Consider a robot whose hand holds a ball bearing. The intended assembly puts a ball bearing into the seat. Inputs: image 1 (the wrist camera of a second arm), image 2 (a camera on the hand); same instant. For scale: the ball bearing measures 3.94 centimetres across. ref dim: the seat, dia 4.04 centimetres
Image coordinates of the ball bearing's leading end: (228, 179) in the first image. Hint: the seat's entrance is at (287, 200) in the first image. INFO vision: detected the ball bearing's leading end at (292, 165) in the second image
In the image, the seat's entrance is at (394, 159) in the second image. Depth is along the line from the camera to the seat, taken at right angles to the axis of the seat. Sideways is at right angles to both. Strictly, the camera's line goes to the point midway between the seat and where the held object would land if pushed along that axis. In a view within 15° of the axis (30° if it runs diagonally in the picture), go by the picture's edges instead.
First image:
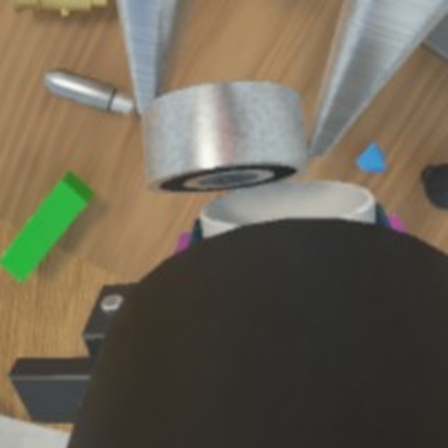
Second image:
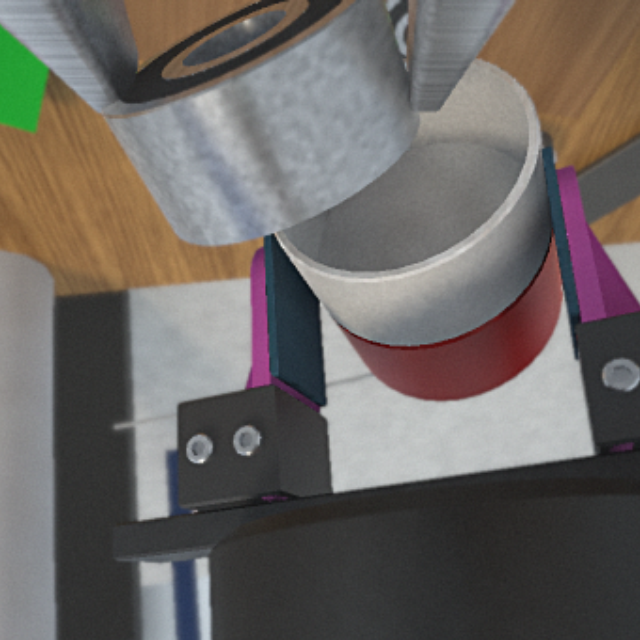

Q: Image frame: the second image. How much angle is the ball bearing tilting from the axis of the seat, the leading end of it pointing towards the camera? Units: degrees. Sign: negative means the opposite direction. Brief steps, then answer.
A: If it were straight, the ball bearing would be seen about 51° from end-on
It's seen about 71° from end-on
Its rear end leans 71 - 51 = 20° away from the camera, so its leading end points towards the camera
Answer: 20
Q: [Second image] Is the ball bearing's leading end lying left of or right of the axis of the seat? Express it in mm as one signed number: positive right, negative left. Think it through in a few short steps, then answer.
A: Leading end at (292, 165), seat at (394, 159)
Gap along the axis ≈ 7.3 mm
Pushed straight in, it lands at (312, 199)
Its miss has a component of 91.6 px left
Scale that way ≈ 6.57 px/mm
Offset = 91.6 / 6.57 = 13.9 mm
Answer: -13.9
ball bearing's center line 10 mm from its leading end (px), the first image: (224, 139)
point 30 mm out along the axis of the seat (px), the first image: (277, 79)
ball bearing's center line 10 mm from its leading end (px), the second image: (261, 98)
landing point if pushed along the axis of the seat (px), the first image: (231, 209)
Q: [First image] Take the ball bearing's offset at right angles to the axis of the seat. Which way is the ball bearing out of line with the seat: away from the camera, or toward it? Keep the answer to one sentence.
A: It is out of line toward the camera.
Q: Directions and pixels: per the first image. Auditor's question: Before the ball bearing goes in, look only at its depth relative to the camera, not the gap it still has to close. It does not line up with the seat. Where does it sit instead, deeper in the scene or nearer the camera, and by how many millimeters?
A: Nearer the camera, 2.7 mm
